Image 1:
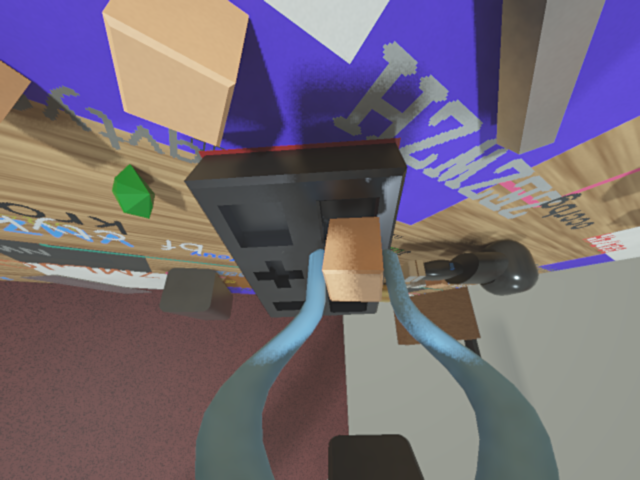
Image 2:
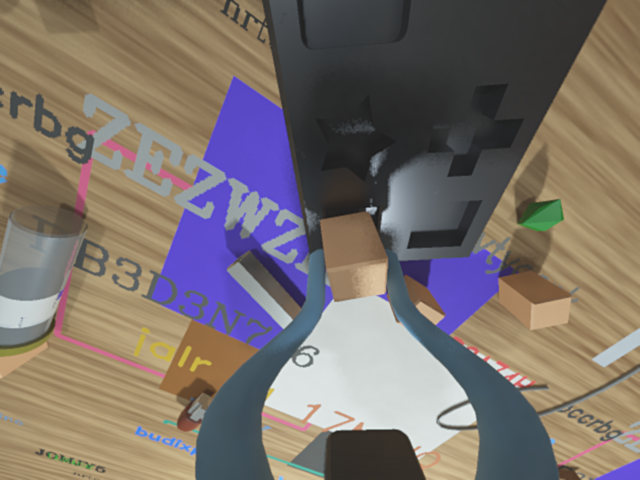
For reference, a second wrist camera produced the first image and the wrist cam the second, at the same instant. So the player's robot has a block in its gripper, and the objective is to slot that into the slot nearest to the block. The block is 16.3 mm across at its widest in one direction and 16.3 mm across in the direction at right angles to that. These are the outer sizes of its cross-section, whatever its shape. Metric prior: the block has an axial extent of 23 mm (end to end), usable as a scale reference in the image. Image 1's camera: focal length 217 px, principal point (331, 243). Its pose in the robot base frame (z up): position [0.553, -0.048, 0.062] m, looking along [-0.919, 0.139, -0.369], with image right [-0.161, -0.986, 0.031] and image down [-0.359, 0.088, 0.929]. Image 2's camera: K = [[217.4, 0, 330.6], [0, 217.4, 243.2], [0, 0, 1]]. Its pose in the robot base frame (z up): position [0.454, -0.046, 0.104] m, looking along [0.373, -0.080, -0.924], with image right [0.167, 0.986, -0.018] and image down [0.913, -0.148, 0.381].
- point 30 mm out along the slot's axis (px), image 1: (354, 297)
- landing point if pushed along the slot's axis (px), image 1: (354, 227)
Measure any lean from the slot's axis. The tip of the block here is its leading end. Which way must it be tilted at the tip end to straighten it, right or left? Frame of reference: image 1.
left
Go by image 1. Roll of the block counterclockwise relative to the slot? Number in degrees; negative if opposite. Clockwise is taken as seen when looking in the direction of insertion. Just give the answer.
4
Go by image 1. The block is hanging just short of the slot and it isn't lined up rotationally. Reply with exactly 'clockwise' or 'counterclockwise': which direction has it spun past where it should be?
counterclockwise
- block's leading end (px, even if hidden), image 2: (346, 232)
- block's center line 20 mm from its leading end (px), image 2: (357, 276)
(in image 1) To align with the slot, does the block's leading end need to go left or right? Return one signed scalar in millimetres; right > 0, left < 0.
-2.4
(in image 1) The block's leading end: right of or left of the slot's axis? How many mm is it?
right, 2.4 mm
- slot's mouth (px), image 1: (347, 222)
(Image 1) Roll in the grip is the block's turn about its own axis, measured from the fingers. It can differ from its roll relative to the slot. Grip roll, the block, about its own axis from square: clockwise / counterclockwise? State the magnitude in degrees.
counterclockwise, 8°
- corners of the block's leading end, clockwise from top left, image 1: (332, 219), (376, 217), (376, 247), (337, 247)
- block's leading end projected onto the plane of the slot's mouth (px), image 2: (345, 226)
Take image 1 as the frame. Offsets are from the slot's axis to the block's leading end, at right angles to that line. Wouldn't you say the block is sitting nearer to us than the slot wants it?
No
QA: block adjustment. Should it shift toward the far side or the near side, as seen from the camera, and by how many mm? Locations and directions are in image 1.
Near side, 2.8 mm
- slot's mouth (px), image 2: (352, 231)
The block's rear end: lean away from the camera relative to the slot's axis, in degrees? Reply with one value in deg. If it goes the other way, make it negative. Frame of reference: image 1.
-1
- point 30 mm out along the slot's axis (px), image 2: (360, 300)
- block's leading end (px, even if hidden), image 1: (355, 233)
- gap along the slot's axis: 3.4 mm
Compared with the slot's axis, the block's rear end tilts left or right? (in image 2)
right
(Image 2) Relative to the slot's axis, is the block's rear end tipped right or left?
right
